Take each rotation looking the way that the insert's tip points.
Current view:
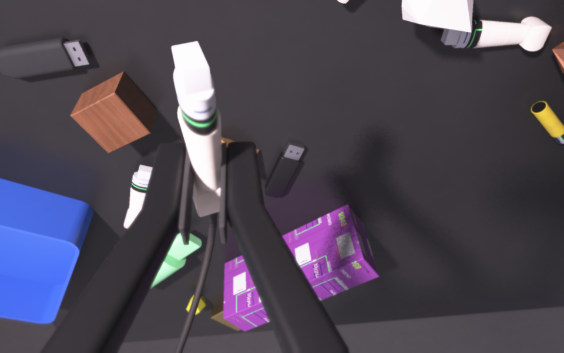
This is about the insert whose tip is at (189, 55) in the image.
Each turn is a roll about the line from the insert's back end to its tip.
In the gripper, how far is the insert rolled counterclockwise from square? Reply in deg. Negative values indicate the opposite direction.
-18
